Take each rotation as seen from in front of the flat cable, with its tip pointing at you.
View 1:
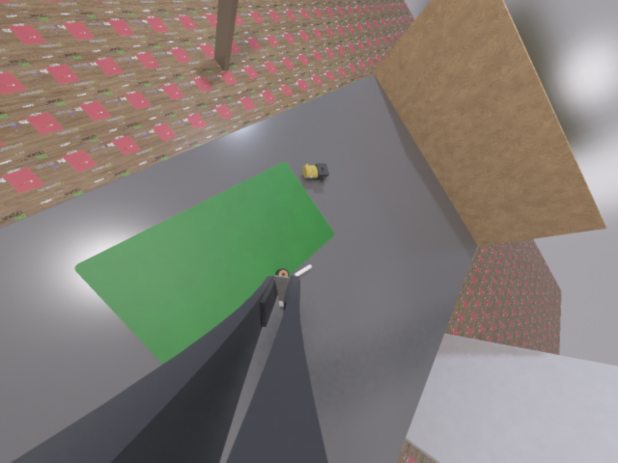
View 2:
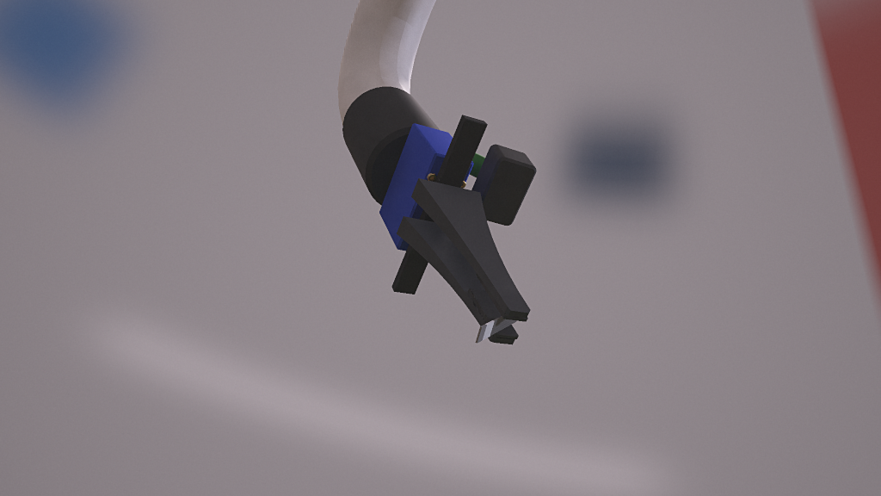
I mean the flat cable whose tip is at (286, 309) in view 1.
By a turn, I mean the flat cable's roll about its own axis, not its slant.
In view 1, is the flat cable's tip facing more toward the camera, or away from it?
Away
